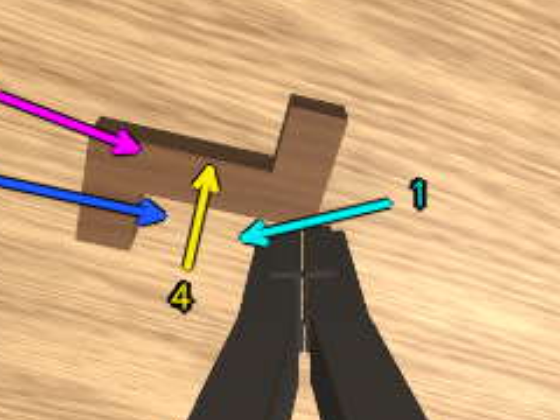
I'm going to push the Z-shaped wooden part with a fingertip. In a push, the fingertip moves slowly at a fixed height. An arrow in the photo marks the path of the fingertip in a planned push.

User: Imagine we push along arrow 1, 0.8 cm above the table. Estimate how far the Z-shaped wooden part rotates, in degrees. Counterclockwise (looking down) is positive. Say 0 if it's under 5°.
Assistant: -21
